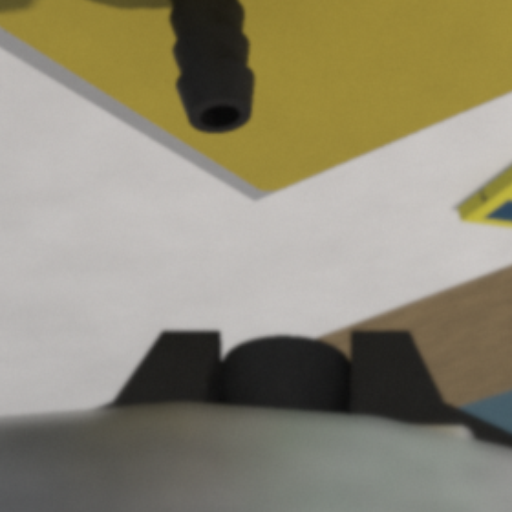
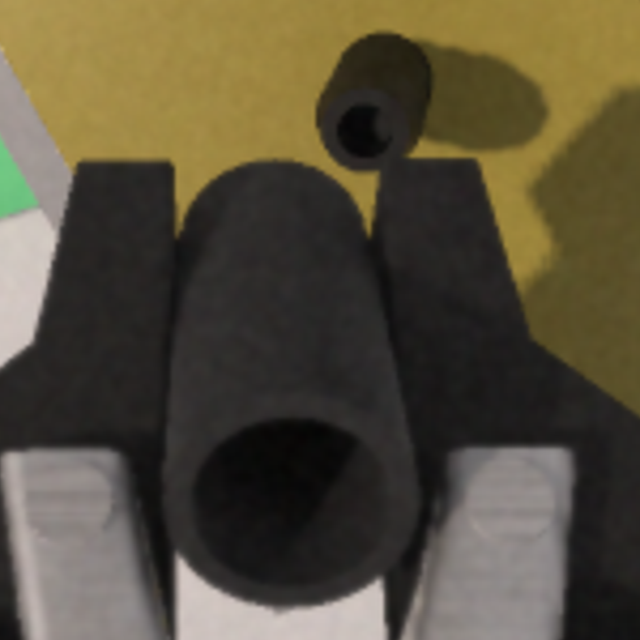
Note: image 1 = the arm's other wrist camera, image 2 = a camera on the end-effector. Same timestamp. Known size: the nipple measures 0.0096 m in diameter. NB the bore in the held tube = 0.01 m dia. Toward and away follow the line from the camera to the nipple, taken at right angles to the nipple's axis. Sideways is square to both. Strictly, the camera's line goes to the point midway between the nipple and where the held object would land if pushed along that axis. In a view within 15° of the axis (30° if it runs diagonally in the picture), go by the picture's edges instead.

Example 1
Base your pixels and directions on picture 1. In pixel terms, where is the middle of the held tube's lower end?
(286, 361)
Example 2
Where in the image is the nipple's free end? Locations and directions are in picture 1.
(220, 116)
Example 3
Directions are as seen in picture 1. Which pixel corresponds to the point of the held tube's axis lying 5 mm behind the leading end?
(284, 410)
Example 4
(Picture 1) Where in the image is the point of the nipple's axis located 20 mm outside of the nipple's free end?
(240, 273)
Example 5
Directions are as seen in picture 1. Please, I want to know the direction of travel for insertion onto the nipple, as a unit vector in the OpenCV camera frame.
[-0.17, -0.84, 0.52]
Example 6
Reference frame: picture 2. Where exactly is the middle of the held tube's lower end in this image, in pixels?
(273, 244)
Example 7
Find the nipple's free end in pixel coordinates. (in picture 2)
(364, 131)
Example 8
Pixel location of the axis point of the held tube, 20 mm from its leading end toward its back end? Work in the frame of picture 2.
(283, 397)
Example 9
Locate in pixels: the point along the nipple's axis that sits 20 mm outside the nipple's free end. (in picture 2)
(340, 197)
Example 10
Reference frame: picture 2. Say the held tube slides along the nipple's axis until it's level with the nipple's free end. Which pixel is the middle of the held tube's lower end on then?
(324, 135)
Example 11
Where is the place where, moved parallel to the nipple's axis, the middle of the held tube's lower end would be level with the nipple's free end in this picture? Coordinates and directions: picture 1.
(249, 109)
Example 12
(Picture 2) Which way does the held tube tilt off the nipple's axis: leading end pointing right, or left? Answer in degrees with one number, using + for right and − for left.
-12
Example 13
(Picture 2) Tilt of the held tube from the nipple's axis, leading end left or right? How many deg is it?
12 degrees left
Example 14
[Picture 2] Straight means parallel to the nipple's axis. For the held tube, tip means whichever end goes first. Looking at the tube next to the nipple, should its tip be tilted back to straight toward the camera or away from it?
Its tip should be tilted back away from the camera.
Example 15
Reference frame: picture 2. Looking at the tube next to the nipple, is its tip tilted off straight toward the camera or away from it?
Its tip is tilted off toward the camera.
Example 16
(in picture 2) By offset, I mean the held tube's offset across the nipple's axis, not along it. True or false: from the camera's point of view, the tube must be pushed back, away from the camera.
False
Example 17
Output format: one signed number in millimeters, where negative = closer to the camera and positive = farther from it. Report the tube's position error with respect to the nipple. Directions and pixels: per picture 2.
1.7
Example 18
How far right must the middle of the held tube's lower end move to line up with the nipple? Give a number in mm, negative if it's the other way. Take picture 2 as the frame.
3.0
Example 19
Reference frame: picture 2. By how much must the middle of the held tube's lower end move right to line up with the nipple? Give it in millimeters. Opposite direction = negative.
3.0
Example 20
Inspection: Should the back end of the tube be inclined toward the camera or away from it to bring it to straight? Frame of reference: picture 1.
The back end should be inclined 7° away from the camera.
